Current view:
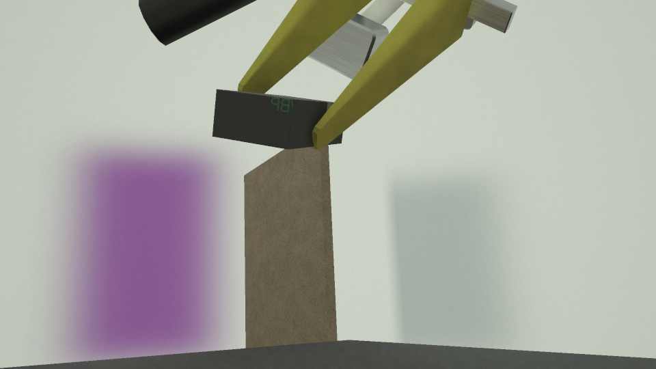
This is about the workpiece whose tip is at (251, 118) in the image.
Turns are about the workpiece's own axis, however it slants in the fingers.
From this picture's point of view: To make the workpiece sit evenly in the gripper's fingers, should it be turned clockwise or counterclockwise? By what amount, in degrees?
clockwise, 19°

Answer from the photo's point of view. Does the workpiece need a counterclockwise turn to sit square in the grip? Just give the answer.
no

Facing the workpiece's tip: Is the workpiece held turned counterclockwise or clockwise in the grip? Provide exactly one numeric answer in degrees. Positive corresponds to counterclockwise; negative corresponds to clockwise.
19
